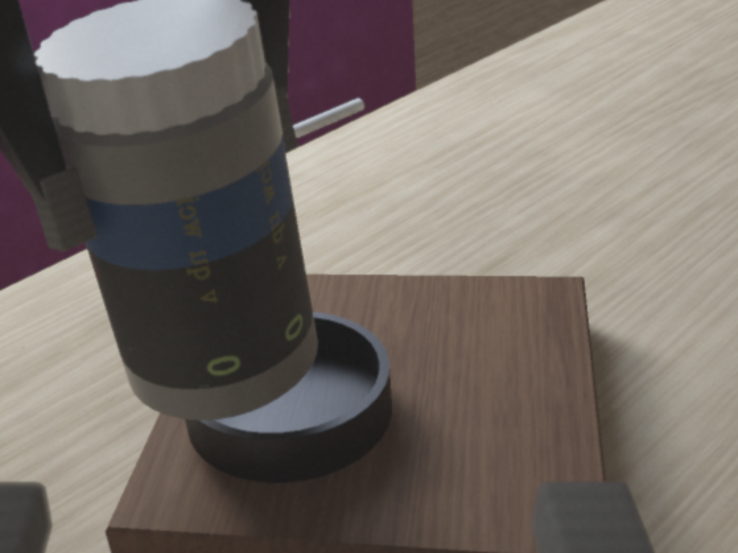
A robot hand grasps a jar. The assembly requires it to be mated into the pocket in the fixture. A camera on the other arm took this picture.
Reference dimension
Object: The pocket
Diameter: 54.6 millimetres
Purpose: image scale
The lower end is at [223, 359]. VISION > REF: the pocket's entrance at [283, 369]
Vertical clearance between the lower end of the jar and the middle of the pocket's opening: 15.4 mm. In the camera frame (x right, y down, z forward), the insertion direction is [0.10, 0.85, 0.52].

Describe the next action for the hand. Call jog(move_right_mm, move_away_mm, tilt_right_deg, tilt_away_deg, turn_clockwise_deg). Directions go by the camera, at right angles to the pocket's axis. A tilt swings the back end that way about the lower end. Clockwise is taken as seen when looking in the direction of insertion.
jog(15.8, 12.5, 3, 2, 0)
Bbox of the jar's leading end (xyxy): [137, 307, 311, 419]
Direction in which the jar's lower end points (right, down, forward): [0.15, 0.82, 0.55]
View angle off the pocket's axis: 53.8°
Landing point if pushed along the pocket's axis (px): [231, 405]
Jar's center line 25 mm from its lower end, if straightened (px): [210, 279]
